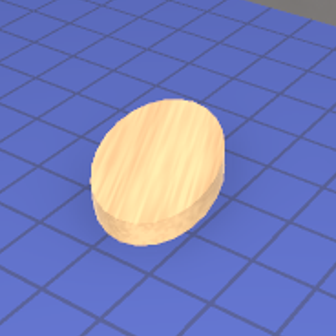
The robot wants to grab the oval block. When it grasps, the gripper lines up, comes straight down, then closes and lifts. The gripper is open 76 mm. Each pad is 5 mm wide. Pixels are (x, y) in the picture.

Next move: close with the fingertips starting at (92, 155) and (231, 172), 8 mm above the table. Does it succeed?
Yes
